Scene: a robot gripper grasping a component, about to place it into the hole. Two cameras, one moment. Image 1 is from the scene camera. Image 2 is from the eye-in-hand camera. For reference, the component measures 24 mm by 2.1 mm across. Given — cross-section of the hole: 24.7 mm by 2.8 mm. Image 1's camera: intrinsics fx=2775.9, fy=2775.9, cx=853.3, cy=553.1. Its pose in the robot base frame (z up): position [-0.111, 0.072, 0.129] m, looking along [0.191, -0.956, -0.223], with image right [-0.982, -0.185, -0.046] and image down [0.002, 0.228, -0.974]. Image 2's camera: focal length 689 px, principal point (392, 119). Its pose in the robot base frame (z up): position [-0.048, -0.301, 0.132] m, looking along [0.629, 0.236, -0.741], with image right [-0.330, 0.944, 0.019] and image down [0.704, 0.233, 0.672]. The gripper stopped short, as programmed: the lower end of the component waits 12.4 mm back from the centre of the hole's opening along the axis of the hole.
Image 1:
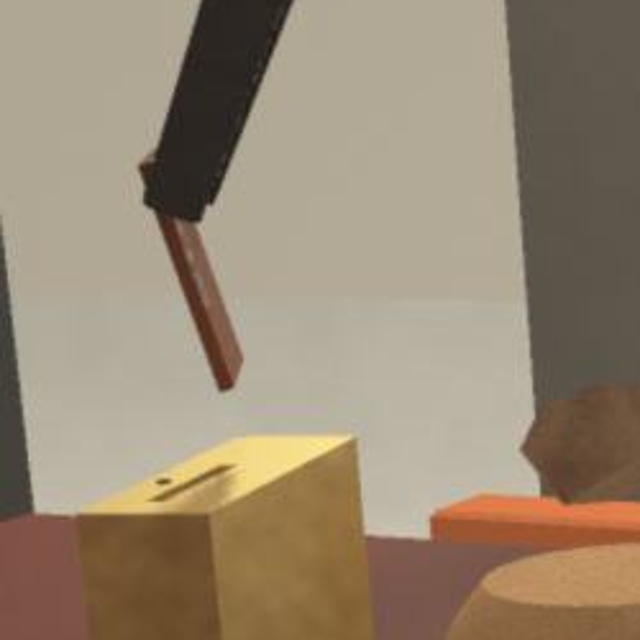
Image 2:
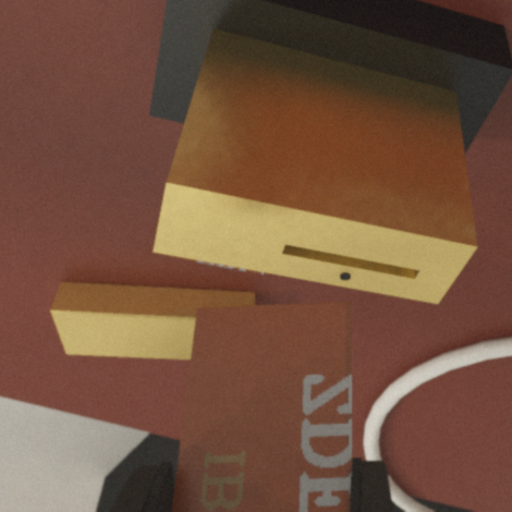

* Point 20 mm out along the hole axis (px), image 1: (177, 336)

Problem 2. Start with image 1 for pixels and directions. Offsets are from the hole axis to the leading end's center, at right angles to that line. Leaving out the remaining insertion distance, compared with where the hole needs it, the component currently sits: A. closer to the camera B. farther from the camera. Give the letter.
B

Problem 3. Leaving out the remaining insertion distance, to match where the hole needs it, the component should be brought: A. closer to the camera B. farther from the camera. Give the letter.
A
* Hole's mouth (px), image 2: (352, 262)
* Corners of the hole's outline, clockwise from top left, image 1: (143, 502), (219, 465), (238, 464), (163, 502)
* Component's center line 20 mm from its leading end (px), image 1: (182, 238)
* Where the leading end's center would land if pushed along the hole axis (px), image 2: (283, 243)
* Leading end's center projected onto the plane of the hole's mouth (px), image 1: (240, 464)
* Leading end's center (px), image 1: (232, 376)
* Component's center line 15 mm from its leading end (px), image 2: (269, 407)

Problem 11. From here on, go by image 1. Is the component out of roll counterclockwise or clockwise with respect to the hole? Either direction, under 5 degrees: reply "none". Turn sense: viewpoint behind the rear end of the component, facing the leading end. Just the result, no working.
Counterclockwise
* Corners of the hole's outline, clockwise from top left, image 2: (285, 244), (420, 270), (414, 279), (281, 253)
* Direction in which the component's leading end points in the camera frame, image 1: [0.28, 0.92, 0.27]
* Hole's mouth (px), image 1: (192, 482)

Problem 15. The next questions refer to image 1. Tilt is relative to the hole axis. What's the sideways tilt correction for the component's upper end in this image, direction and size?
Right, 14°
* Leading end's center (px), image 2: (275, 306)
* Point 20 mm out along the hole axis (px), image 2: (349, 368)
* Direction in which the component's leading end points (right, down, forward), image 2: [-0.04, -0.83, 0.56]
